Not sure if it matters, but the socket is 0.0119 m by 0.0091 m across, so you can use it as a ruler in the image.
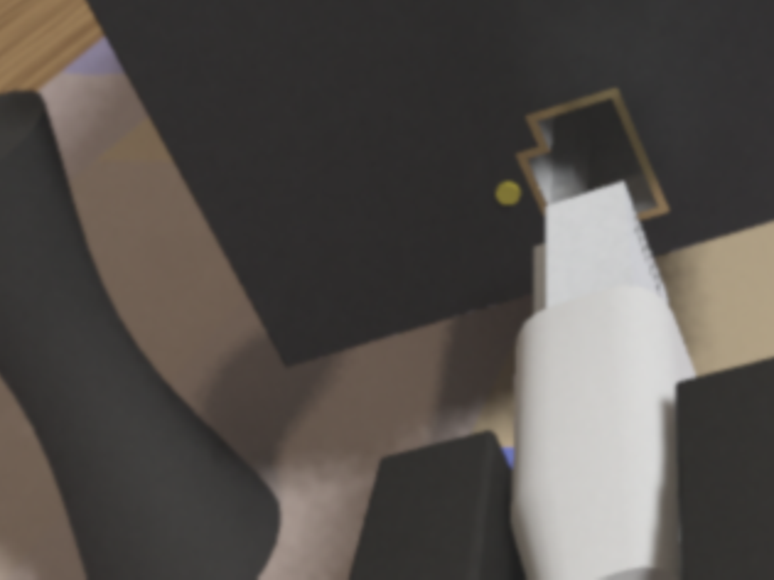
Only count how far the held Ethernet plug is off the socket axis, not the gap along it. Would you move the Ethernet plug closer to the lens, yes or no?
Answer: Yes

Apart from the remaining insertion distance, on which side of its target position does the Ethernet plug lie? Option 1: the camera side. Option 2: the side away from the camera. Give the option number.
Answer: 2

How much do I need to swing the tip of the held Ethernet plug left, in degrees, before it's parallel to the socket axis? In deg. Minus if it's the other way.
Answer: -3.7

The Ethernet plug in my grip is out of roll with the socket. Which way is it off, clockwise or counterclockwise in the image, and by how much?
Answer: Clockwise, by 2.1°.

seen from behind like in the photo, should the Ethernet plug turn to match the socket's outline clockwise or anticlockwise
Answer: anticlockwise

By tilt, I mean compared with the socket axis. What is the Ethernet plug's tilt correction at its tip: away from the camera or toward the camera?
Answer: The tip needs 2.5° toward the camera.

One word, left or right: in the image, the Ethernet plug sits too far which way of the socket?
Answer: right

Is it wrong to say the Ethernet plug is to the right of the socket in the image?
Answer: No
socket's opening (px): (598, 164)
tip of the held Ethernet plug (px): (607, 249)
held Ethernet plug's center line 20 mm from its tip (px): (619, 438)
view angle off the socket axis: 36.5 degrees

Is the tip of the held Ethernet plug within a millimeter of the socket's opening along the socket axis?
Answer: no
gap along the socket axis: 7 mm
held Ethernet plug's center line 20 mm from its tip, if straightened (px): (600, 448)
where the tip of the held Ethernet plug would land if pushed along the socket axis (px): (609, 193)
